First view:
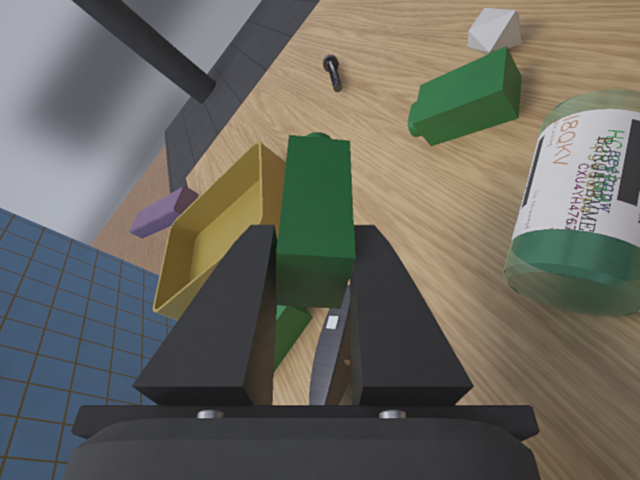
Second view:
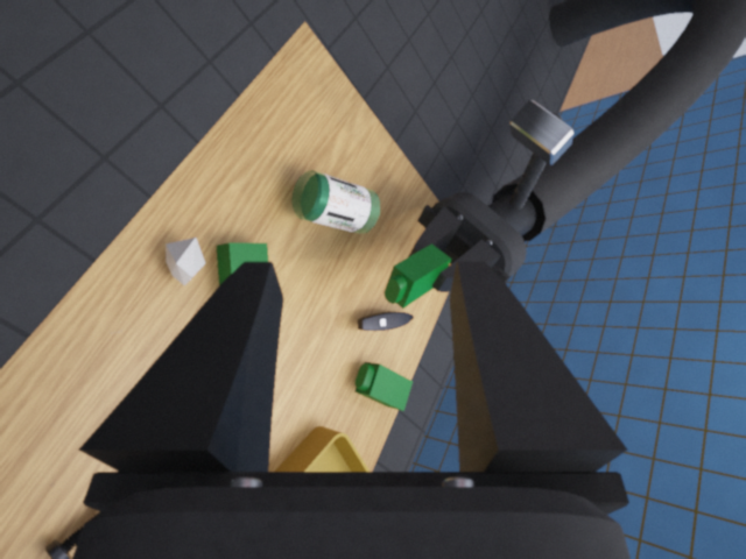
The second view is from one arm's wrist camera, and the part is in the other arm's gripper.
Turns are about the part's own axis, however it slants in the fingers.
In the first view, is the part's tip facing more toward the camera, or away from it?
away

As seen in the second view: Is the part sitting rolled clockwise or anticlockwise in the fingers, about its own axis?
anticlockwise
